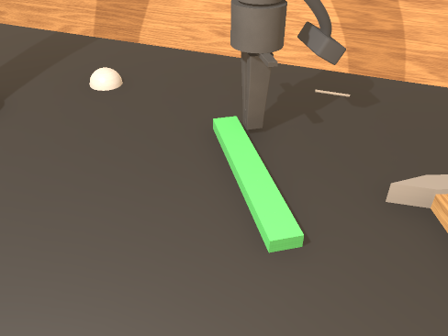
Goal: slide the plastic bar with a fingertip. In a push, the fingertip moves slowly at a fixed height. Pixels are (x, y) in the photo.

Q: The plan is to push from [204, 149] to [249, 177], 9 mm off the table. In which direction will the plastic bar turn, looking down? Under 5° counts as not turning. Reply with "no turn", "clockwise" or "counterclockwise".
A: no turn
